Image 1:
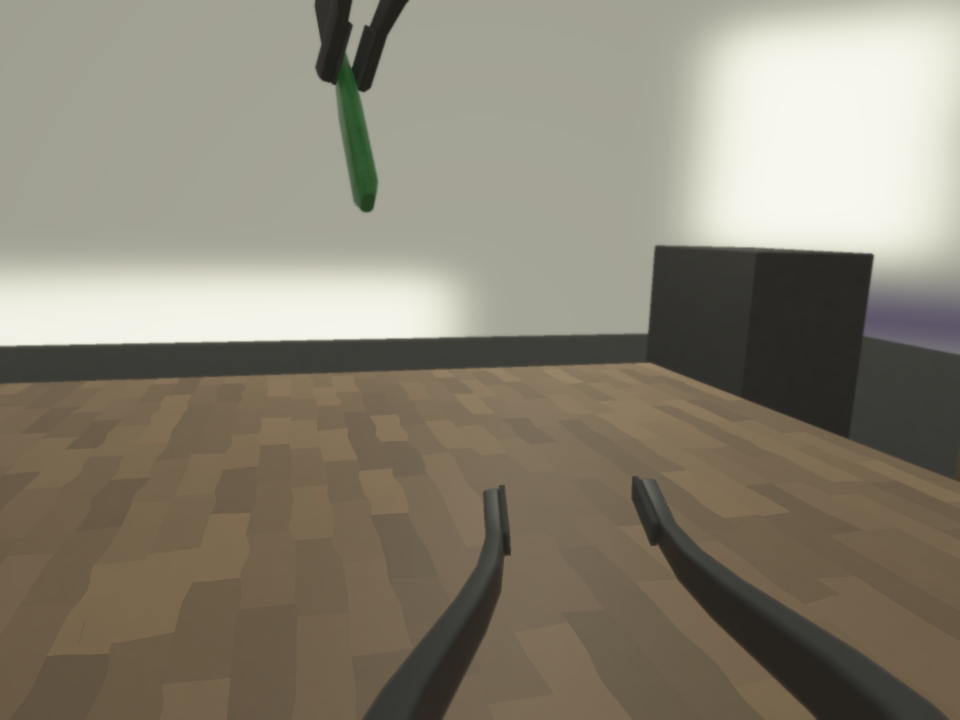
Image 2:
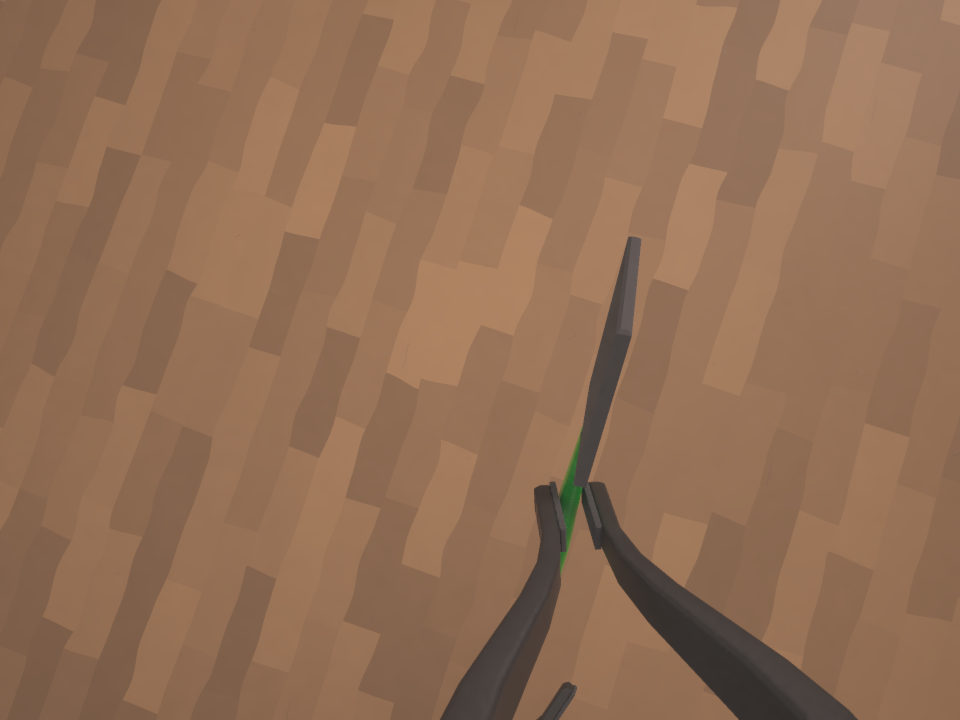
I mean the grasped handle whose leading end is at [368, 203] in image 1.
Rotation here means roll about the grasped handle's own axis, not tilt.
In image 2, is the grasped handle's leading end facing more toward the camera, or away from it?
away
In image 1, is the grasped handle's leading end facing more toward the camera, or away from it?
toward
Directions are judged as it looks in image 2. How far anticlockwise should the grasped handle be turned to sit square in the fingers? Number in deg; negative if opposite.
16
